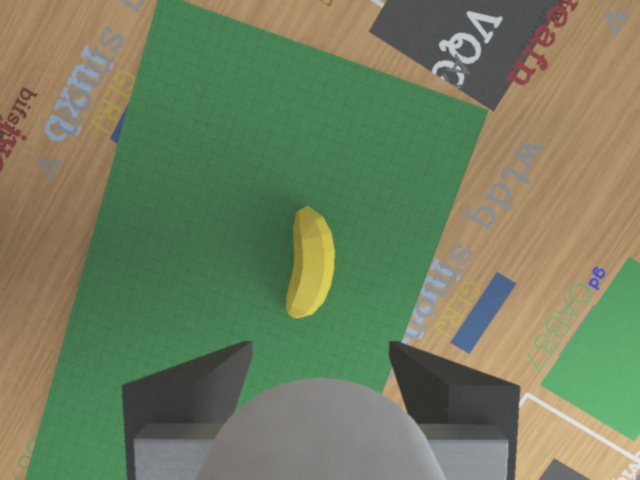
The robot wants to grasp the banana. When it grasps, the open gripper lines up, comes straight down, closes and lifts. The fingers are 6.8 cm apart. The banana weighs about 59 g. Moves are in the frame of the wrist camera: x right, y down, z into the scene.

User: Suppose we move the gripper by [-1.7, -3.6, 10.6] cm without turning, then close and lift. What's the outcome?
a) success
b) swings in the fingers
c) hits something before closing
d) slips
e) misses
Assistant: a

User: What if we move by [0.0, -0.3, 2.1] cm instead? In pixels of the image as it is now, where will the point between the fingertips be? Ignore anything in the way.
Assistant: [320, 328]

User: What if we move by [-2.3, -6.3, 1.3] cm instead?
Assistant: [278, 223]

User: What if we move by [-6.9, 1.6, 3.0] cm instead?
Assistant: [207, 354]

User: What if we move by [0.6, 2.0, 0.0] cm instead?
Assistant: [332, 389]
